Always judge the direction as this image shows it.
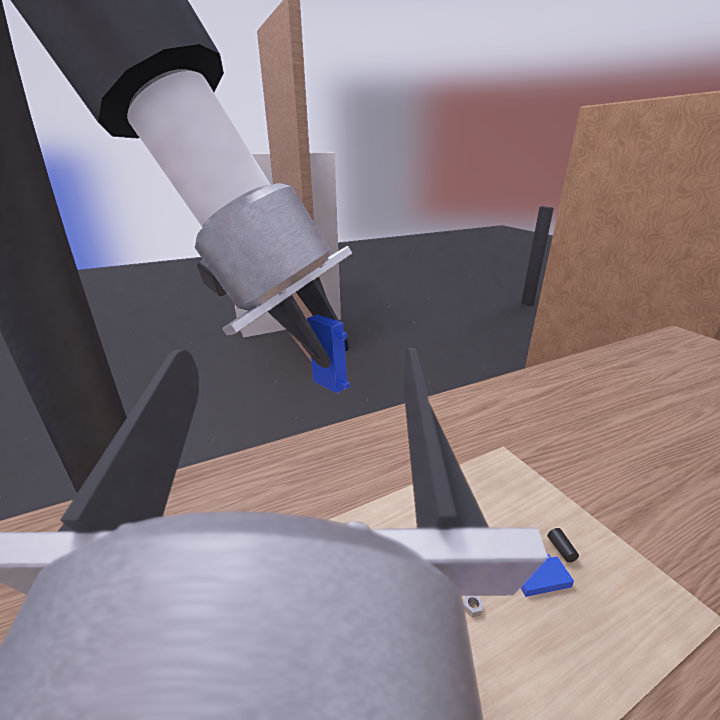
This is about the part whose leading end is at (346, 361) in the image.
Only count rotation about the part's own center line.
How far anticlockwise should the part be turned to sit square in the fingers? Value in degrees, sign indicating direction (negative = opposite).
17.2
